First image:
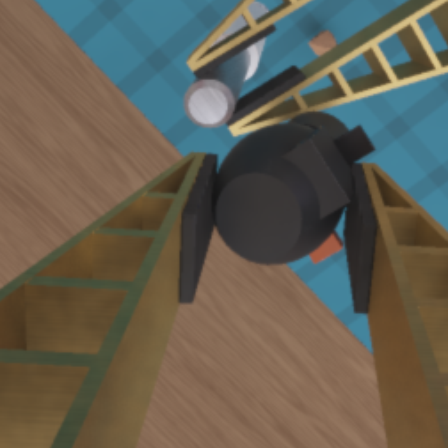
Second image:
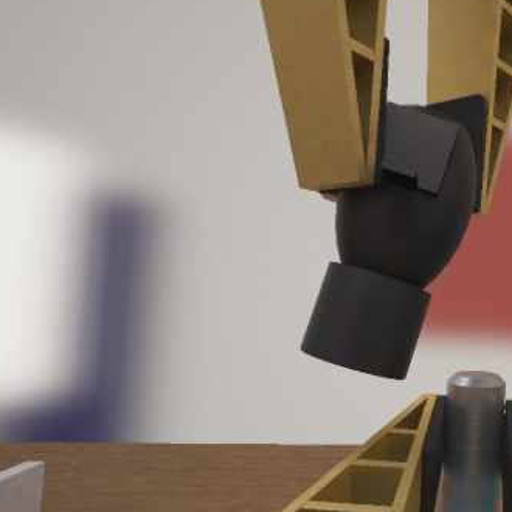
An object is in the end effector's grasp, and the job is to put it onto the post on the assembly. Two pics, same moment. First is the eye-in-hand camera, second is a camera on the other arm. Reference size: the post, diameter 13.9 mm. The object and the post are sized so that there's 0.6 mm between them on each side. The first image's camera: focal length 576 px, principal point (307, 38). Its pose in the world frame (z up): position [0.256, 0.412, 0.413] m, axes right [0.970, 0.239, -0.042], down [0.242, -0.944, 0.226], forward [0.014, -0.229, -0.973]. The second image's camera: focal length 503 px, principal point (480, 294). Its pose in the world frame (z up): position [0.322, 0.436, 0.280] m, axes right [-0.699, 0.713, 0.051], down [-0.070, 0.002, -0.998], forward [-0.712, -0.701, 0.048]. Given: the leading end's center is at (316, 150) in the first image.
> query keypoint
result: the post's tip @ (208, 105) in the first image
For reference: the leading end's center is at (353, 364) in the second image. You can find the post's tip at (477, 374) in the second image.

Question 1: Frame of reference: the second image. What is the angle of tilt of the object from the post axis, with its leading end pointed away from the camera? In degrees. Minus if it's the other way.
-6
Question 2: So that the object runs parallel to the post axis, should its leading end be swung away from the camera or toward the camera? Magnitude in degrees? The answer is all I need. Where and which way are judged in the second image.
6° away
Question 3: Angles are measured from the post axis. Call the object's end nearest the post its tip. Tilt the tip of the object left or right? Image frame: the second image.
Right
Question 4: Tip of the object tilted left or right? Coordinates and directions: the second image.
Left
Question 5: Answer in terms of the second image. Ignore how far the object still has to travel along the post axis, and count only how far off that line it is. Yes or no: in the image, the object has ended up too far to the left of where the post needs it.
Yes
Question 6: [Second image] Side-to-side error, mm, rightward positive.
-26.5 mm
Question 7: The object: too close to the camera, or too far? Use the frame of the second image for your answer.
Too close
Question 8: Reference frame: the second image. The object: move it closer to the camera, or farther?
Farther
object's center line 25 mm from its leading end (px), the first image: (293, 176)
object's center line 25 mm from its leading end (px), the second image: (392, 245)
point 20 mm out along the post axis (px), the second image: (481, 289)
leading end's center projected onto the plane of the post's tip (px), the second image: (352, 384)
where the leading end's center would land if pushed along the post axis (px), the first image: (315, 144)
